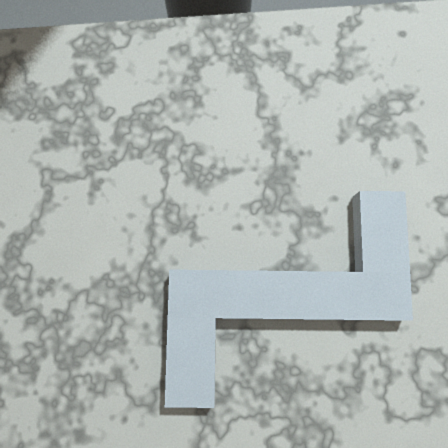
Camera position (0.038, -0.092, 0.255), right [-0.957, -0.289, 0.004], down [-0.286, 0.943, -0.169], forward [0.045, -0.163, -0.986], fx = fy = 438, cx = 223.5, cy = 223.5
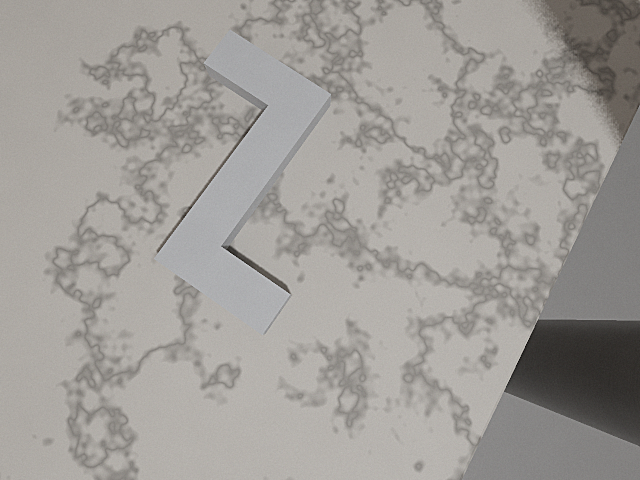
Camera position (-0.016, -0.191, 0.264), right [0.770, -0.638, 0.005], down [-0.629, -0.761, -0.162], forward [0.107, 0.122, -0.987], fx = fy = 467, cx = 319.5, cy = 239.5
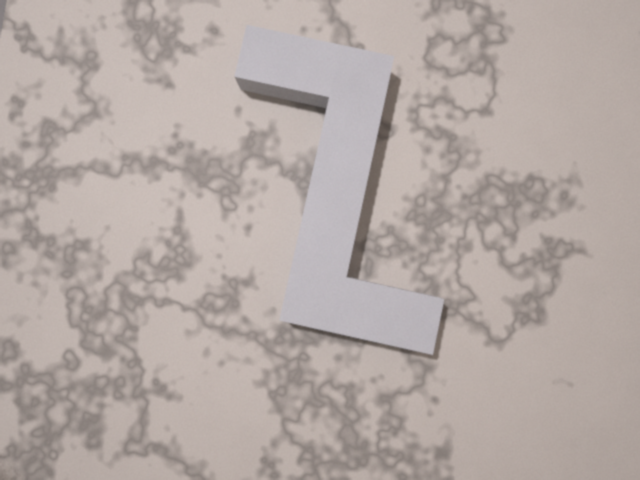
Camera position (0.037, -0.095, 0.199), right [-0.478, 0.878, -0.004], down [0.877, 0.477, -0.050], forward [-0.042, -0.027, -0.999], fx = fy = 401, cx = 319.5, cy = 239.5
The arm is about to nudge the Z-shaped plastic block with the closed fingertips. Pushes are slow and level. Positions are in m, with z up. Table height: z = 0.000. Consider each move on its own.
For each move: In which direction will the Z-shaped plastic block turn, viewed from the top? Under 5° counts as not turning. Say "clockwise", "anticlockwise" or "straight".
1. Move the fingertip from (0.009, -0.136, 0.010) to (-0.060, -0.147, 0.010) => clockwise
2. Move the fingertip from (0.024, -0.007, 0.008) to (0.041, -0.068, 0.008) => clockwise
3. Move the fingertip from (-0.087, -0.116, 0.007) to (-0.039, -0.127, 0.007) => anticlockwise
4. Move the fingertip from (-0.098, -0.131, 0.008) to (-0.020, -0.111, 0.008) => straight
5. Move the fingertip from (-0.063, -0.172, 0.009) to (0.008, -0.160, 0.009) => anticlockwise
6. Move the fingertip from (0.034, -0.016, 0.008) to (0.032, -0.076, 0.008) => clockwise
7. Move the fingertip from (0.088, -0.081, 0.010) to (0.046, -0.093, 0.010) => straight
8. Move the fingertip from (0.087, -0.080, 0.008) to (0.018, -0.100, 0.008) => straight
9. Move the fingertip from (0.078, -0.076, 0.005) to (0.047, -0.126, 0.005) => clockwise
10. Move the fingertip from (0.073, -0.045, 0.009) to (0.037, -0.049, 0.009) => anticlockwise
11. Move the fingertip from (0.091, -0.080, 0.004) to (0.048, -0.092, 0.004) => straight
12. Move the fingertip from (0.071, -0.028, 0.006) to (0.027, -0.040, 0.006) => anticlockwise
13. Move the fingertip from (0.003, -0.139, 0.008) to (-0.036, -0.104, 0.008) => clockwise
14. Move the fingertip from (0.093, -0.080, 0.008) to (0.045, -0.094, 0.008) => straight
